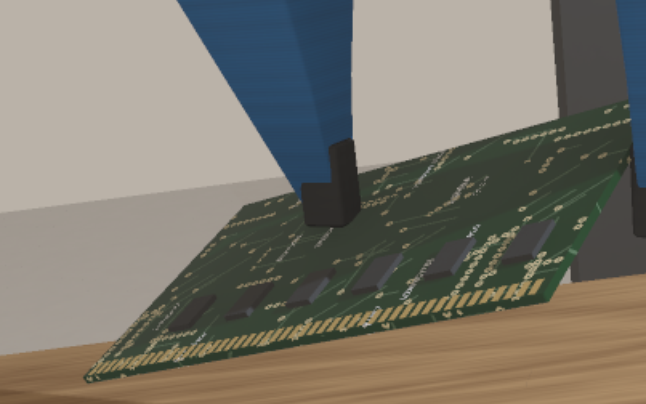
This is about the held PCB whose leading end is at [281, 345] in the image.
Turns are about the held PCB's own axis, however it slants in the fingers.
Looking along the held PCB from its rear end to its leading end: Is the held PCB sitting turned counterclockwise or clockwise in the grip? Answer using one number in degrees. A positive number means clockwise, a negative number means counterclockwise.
14
